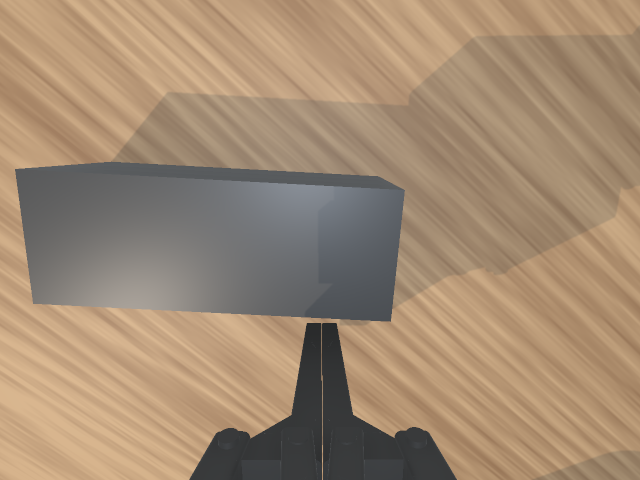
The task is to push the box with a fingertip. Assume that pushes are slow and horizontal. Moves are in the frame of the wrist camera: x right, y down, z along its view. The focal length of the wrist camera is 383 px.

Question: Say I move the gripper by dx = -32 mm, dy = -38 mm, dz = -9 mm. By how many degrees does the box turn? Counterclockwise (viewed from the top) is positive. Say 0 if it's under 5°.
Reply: 0

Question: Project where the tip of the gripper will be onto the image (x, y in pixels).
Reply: (231, 250)

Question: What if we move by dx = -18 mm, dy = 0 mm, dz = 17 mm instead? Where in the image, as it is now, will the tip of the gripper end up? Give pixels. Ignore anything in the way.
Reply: (279, 338)

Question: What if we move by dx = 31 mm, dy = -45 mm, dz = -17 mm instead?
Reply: (415, 227)

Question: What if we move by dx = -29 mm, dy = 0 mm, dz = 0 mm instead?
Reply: (244, 349)

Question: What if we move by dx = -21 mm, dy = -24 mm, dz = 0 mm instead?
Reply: (265, 286)

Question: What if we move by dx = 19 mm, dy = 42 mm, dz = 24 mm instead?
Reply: (365, 429)
